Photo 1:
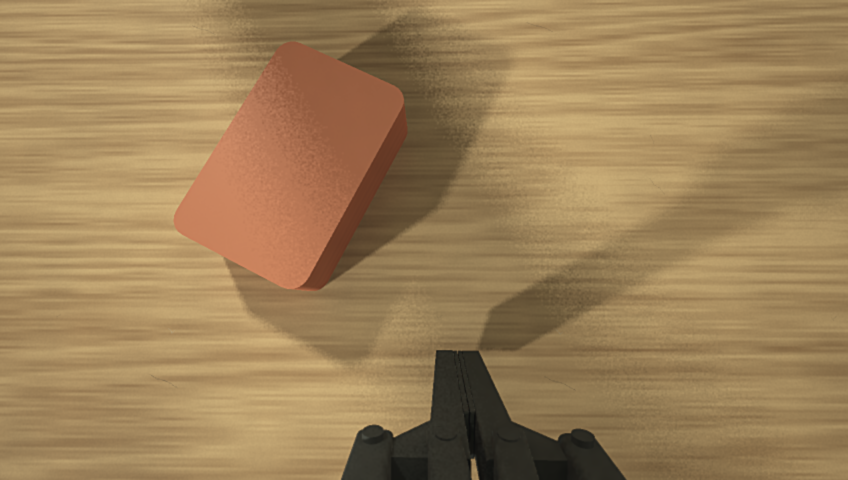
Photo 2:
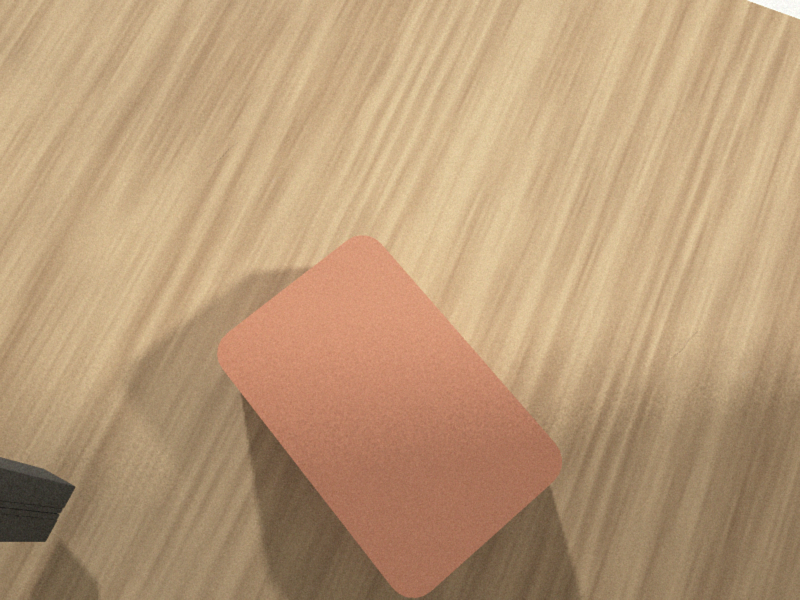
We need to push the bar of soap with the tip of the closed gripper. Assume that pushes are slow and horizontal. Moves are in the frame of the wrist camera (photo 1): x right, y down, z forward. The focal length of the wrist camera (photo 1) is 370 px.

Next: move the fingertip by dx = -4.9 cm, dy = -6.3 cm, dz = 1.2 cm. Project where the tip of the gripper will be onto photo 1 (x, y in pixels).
[327, 194]

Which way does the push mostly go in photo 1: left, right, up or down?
up

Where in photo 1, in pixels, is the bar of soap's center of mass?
[302, 169]

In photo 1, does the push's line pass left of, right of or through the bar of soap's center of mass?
Through it

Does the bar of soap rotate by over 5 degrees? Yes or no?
No
